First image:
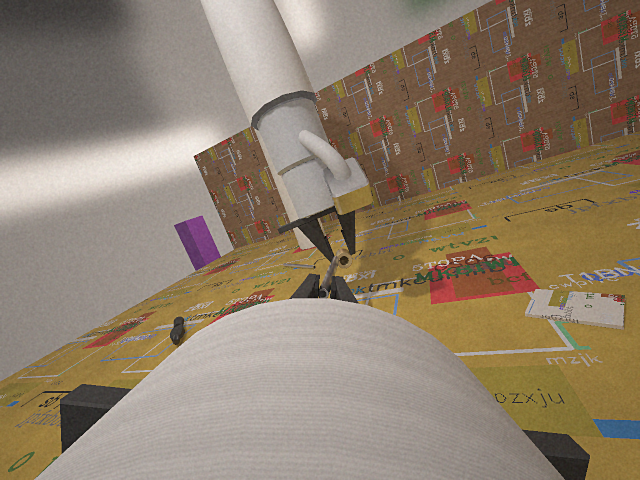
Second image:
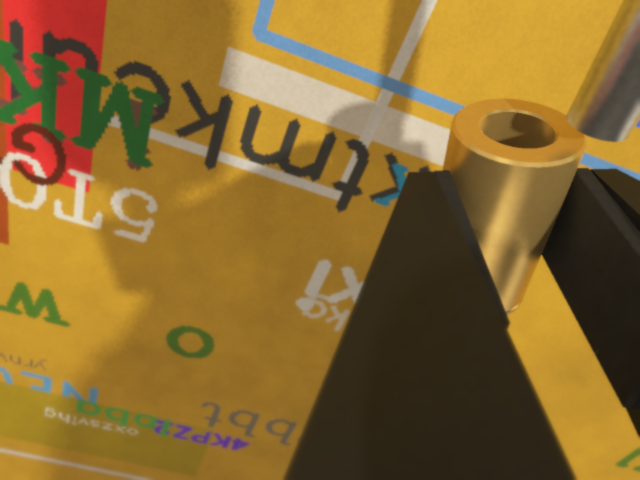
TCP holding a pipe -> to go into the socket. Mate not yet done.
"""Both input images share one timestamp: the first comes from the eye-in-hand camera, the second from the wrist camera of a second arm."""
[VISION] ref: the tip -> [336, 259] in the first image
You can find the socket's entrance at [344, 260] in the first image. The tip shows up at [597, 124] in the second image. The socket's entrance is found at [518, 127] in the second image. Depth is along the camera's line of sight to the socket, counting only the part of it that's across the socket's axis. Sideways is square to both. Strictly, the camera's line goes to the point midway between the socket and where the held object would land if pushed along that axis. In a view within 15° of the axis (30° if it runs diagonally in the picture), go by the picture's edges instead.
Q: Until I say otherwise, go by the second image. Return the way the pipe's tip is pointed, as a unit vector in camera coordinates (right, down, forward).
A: [-0.09, 0.71, 0.70]

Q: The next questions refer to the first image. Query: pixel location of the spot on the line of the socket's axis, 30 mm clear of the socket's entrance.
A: [346, 267]

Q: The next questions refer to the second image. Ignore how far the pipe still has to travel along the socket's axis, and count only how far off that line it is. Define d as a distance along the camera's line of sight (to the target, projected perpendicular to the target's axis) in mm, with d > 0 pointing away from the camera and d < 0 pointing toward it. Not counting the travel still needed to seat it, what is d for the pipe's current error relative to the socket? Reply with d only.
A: -0.9

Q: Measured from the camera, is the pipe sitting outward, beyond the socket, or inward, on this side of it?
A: Inward

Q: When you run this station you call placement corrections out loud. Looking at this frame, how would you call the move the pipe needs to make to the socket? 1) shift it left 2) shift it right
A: 1

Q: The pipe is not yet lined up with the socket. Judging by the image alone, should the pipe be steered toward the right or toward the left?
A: Toward the left

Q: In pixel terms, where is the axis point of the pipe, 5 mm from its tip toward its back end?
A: [619, 85]

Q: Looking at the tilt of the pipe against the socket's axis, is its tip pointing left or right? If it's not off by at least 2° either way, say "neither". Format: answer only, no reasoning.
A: left

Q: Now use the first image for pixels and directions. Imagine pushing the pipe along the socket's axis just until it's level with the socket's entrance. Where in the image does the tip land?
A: [336, 258]

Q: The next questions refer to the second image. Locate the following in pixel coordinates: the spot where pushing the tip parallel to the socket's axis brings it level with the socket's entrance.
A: [588, 147]

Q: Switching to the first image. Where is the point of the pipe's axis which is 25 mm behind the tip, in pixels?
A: [334, 264]
